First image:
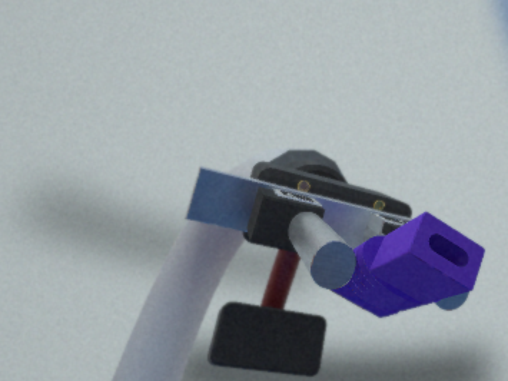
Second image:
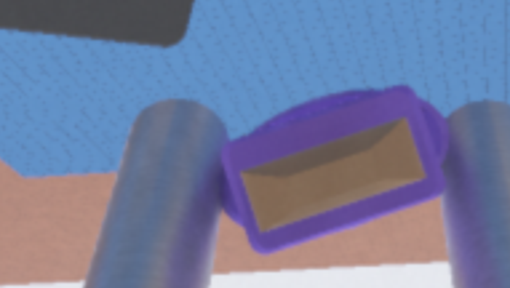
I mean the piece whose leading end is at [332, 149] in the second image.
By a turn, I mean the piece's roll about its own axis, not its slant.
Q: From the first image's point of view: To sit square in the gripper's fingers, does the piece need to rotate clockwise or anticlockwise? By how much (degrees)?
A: anticlockwise, 19 degrees
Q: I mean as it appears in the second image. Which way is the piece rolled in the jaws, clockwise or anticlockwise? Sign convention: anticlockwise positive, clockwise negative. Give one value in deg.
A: 19
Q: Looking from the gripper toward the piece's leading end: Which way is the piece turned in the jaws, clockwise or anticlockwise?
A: anticlockwise
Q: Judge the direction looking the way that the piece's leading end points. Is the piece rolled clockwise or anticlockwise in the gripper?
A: anticlockwise
